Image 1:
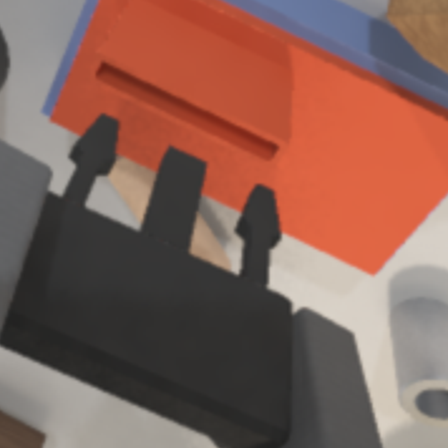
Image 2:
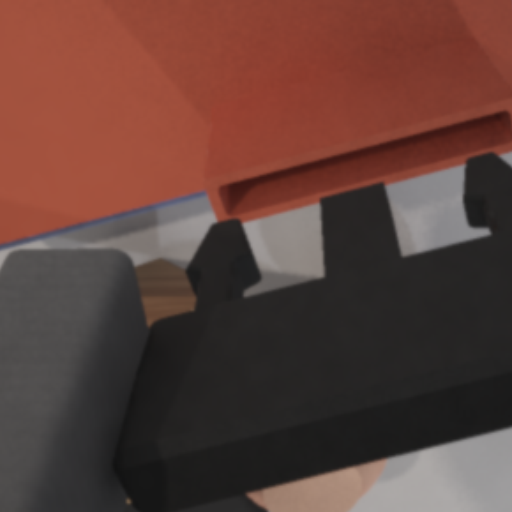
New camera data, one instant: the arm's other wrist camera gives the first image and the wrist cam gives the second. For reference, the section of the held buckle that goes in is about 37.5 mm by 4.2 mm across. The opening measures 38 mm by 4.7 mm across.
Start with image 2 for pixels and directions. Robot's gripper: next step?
Swing the held buckle's tail end 3° away from the camera, pivoting on its leading end. Move the held buckle 2.4 mm right and 0.9 mm away from the camera. Then slide it straight in.
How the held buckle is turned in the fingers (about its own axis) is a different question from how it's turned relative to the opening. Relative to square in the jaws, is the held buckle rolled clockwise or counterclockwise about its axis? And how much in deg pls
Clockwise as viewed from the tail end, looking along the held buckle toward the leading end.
13° counterclockwise
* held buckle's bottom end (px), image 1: (184, 159)
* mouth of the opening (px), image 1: (186, 111)
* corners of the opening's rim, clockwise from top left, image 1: (101, 60), (280, 146), (270, 162), (93, 77)
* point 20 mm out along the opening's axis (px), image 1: (161, 191)
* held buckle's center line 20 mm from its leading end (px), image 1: (158, 262)
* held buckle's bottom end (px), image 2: (355, 203)
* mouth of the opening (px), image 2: (367, 163)
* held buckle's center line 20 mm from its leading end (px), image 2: (370, 303)
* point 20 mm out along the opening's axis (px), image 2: (389, 250)
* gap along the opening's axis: 10.4 mm
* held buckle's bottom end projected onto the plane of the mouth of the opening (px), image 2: (347, 162)
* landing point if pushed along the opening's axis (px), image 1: (195, 120)
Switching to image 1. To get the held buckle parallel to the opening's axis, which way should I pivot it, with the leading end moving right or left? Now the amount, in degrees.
1° right
